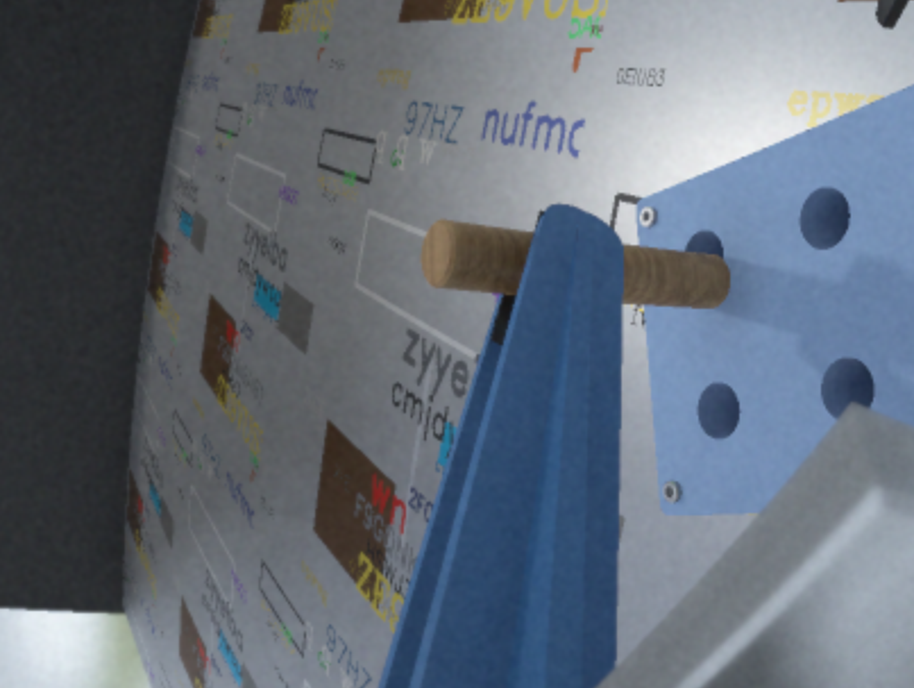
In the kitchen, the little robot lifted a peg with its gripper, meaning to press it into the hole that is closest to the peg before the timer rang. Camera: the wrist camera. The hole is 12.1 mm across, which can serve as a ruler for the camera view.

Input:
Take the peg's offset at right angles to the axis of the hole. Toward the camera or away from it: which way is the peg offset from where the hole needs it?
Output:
Toward
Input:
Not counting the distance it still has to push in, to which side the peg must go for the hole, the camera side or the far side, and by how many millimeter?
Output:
To the far side, 4.5 mm.
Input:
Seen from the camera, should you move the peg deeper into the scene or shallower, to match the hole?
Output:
Deeper
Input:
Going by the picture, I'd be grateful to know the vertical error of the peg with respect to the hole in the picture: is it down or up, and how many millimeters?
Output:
Down, 4.9 mm
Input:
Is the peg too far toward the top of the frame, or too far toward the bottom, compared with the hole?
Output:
Too far toward the bottom
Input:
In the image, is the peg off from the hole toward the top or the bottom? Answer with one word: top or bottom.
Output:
bottom
